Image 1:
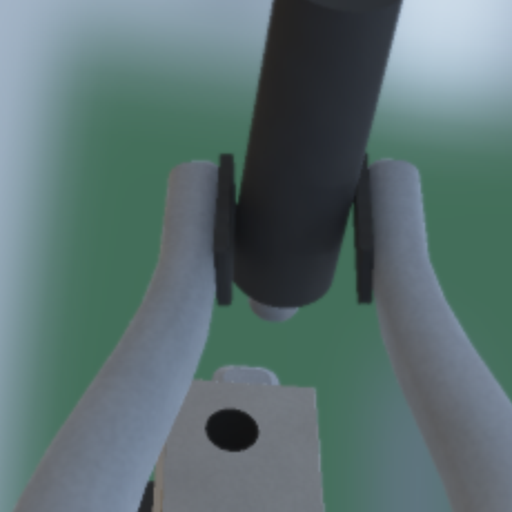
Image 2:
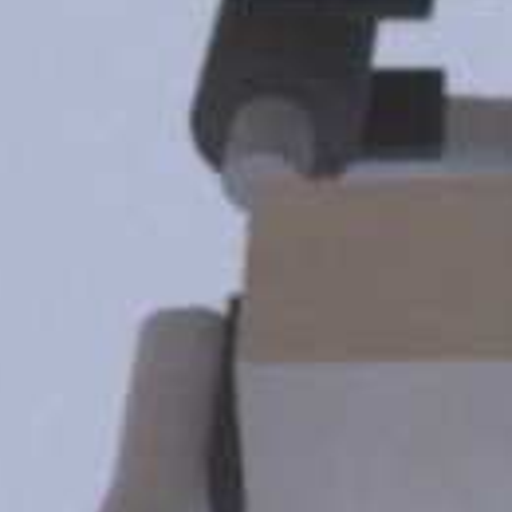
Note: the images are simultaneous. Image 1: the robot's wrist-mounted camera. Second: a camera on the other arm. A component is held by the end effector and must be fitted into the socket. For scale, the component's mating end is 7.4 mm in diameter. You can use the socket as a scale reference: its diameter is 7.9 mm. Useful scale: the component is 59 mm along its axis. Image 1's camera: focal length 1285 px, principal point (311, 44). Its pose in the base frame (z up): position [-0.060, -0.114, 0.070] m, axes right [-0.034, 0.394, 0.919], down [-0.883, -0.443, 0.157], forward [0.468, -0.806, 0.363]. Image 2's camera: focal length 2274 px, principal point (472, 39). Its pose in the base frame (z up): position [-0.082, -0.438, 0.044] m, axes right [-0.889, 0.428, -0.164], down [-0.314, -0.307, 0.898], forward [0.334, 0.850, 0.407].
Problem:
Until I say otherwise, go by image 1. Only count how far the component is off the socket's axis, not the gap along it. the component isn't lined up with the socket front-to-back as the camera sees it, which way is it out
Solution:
back, away from the camera
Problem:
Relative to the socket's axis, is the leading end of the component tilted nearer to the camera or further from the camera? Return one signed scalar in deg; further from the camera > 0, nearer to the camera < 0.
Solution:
5
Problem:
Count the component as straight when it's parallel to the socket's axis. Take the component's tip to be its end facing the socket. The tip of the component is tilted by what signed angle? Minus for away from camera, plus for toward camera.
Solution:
-5°
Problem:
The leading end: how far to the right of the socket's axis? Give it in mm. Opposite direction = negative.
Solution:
2.4
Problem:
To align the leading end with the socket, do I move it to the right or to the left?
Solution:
left
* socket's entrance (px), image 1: (232, 429)
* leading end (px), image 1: (273, 303)
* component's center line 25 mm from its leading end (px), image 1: (299, 180)
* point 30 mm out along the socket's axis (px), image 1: (260, 279)
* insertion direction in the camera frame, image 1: [-0.16, 0.83, 0.54]
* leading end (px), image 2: (262, 186)
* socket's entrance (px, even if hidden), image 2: (374, 272)
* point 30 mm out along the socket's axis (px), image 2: (378, 53)
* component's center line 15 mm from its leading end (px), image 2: (284, 82)
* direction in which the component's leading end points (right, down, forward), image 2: [-0.06, 0.58, -0.81]
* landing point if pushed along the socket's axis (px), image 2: (252, 312)
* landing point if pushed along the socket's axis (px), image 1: (258, 379)
